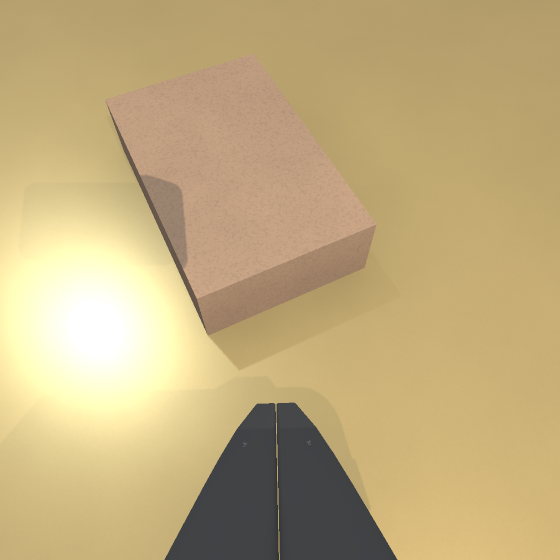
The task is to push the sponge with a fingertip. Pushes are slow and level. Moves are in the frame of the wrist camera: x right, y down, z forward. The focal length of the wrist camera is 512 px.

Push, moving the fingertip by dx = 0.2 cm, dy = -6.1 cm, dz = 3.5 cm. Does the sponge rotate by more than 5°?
Yes.

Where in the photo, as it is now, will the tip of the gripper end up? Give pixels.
(282, 206)

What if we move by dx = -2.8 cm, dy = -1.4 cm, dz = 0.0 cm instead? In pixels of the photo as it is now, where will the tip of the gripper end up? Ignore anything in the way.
(172, 362)
